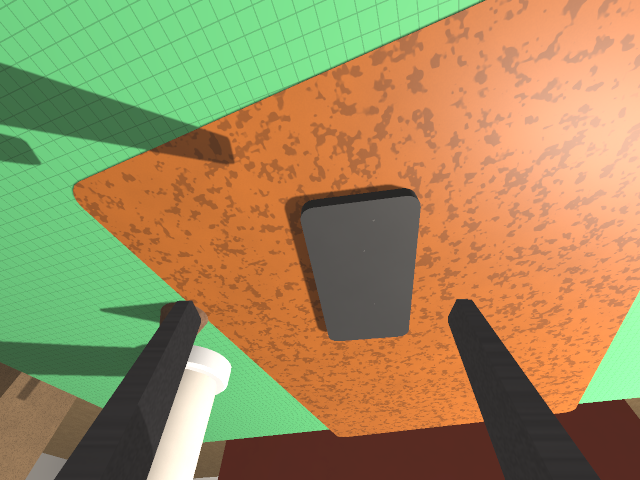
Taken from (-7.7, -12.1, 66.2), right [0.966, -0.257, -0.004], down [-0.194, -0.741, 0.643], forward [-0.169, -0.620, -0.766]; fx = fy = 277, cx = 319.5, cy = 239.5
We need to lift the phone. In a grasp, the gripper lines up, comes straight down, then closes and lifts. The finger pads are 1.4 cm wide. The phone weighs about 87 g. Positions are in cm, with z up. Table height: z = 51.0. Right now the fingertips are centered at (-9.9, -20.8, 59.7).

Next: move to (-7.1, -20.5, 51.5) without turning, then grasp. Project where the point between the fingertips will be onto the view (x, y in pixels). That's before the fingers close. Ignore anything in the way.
(367, 183)

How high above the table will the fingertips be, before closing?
0.5 cm

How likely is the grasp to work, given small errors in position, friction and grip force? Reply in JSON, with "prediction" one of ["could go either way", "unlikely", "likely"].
{"prediction": "unlikely"}
